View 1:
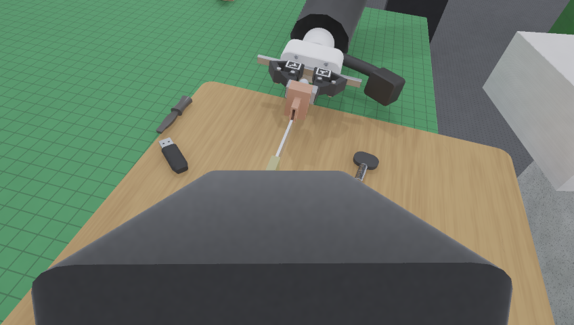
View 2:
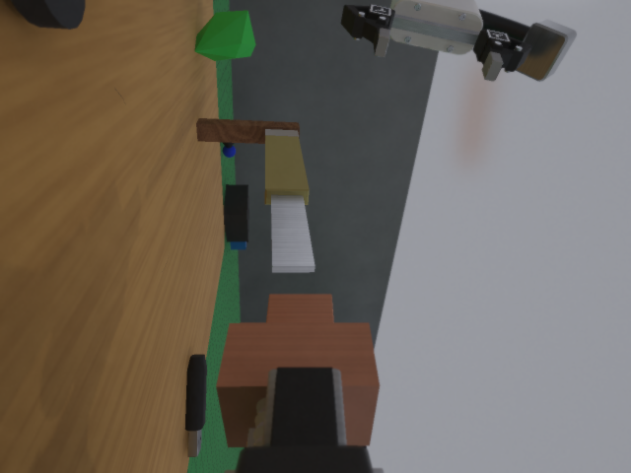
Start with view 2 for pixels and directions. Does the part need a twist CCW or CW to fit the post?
It needs a 3° twist CW.
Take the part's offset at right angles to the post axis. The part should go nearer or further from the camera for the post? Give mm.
Nearer, 2 mm.
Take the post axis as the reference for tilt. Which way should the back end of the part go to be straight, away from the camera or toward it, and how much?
Toward the camera, 2 degrees.
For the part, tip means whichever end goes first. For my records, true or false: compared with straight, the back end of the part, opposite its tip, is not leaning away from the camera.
False
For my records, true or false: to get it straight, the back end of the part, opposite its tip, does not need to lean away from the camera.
True
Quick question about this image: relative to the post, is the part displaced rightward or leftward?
It's displaced rightward.
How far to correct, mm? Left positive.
1 mm
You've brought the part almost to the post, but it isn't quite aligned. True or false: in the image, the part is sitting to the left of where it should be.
False
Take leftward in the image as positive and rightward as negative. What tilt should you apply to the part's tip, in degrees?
5°
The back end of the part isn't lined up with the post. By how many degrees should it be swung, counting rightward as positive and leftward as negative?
+5°
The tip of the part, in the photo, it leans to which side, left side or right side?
right
